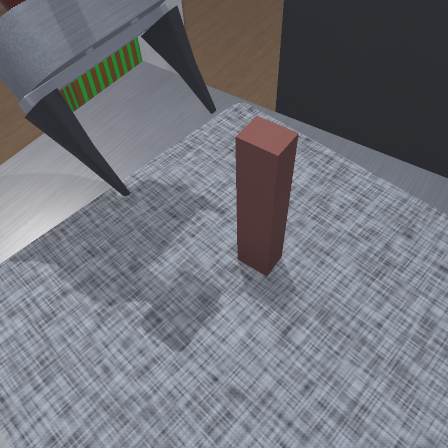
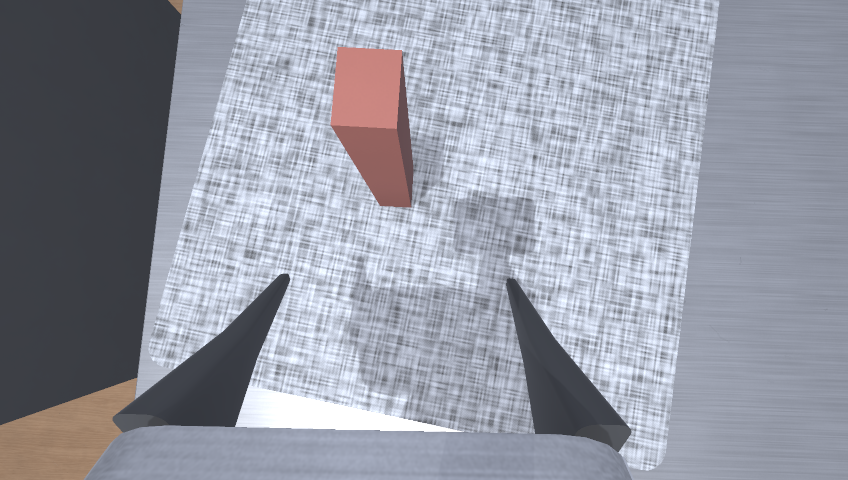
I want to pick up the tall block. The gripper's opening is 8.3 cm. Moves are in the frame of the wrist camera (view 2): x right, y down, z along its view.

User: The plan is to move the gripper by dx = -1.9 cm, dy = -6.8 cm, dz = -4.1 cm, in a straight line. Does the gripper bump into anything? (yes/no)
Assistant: no
